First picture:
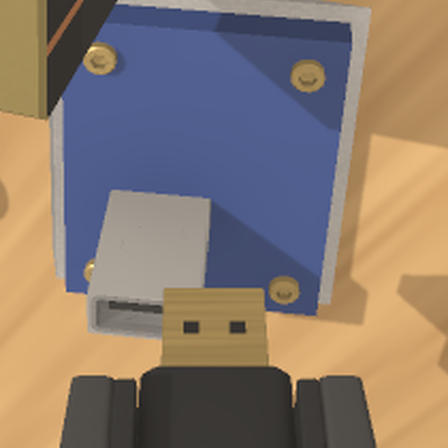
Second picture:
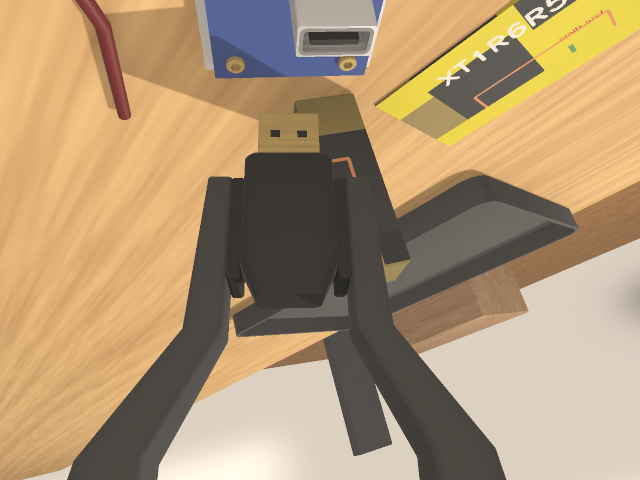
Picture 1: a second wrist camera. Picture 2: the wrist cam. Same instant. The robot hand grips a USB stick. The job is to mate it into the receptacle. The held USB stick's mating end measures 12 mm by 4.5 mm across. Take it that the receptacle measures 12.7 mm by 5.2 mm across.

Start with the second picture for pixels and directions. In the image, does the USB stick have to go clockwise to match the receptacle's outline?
Yes.
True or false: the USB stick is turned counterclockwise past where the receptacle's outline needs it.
True
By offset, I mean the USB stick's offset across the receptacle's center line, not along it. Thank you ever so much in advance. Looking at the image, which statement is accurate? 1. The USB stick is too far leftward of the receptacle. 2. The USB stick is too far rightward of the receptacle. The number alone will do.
1
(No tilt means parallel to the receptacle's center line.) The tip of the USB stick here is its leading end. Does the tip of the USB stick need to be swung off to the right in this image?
No.
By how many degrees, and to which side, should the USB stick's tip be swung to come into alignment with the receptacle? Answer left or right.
4 degrees, left
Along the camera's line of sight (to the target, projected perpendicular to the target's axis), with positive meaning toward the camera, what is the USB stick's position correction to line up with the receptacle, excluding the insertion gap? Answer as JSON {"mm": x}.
{"mm": 11}
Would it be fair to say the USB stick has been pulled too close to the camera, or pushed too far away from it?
pushed
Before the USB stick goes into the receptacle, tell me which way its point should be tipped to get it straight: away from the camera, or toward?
Toward
